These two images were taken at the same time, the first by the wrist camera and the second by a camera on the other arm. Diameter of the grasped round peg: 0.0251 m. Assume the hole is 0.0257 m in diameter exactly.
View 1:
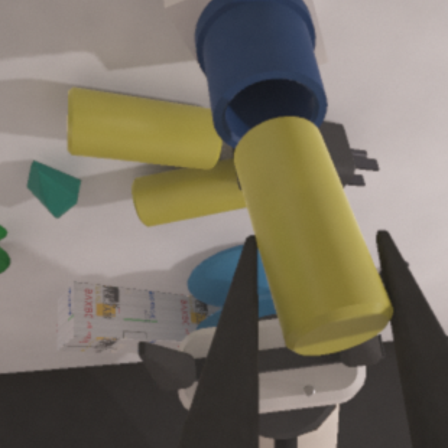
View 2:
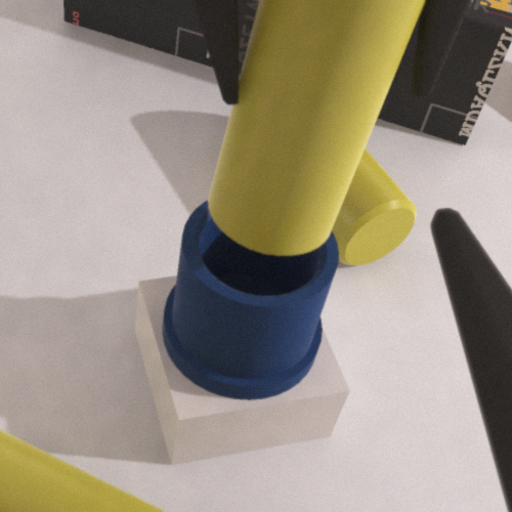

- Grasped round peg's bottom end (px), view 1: (276, 147)
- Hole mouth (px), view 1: (270, 116)
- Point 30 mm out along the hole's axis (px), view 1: (289, 205)
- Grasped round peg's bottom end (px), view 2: (268, 216)
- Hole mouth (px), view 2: (260, 244)
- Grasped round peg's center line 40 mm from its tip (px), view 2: (325, 41)
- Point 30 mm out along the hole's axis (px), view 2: (285, 136)
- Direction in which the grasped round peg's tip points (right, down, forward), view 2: [-0.12, 0.69, 0.72]
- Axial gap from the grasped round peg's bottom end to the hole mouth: 10 mm
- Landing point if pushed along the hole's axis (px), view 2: (260, 249)
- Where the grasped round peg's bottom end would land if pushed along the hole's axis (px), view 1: (270, 119)
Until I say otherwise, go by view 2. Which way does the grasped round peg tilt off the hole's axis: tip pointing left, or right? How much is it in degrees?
Left, 4°
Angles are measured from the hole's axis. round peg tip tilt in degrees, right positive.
-4
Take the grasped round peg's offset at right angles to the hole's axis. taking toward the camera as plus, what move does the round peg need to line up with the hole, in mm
-1 mm
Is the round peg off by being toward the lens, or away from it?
Toward the lens, 1 mm.
